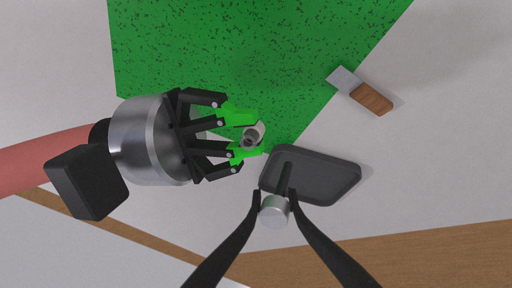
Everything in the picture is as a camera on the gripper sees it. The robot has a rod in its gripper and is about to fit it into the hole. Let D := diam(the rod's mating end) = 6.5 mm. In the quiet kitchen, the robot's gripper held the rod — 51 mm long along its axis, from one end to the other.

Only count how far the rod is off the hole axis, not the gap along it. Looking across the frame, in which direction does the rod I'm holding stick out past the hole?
To the right.
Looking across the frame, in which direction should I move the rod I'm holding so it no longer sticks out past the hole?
To the left.
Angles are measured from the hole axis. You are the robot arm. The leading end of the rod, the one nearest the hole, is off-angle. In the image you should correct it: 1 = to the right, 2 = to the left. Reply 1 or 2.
2
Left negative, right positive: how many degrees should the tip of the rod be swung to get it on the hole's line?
-2.4°
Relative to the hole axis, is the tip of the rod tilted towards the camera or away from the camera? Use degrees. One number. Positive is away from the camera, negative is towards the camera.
-2.9
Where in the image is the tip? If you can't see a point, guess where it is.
(288, 165)
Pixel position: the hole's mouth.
(247, 143)
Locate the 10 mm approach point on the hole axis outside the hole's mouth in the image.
(244, 149)
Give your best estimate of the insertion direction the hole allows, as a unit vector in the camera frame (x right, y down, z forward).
[0.22, -0.45, 0.87]
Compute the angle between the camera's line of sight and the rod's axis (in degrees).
34.8 degrees
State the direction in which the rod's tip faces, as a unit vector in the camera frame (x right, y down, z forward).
[0.27, -0.48, 0.84]
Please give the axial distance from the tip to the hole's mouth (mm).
10.4 mm
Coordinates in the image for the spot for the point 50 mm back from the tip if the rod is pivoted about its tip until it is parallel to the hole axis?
(278, 215)
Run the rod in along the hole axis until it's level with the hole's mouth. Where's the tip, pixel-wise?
(289, 157)
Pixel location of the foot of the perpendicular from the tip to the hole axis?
(244, 149)
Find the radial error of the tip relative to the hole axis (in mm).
32.5 mm
